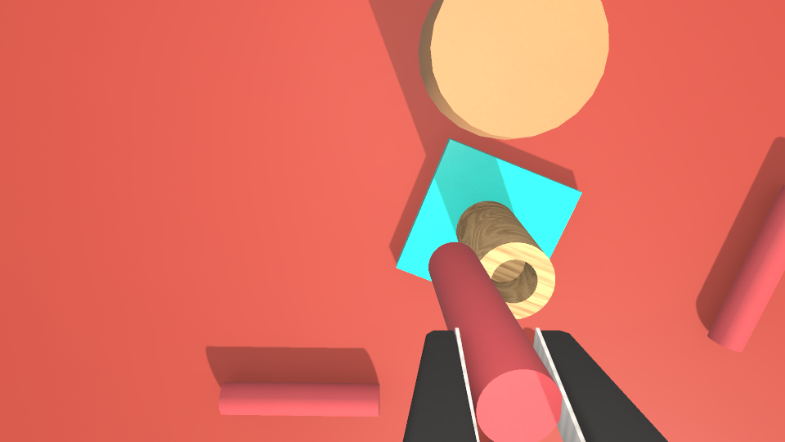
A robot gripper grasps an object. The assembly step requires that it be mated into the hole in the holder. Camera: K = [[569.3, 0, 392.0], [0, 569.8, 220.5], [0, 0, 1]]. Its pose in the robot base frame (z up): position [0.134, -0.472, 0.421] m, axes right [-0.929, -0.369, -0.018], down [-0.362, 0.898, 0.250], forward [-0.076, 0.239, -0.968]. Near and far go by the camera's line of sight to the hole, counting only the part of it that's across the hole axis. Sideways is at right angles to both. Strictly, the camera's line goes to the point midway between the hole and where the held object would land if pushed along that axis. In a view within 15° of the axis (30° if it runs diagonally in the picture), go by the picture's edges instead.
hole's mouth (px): (514, 281)
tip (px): (453, 266)
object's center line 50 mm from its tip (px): (497, 361)
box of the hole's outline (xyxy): [491, 259, 537, 303]
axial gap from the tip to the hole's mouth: 1.6 cm
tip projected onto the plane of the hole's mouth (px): (448, 247)

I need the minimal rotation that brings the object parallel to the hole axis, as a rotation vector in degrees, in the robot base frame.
[-1, 4, 0]

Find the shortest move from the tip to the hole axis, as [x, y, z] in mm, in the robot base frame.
[-21.5, 2.3, 0.0]

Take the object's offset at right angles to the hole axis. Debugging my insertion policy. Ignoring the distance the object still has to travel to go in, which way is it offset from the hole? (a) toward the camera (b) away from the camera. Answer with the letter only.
a

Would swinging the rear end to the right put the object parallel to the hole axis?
no

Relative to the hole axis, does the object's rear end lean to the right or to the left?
right

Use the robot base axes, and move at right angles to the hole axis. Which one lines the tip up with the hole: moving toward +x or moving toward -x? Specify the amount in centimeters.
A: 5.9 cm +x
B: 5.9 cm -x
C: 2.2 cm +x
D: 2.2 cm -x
D

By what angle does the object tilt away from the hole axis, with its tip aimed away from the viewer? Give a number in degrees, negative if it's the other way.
-2

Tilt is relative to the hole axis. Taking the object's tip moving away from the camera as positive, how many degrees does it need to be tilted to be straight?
2°
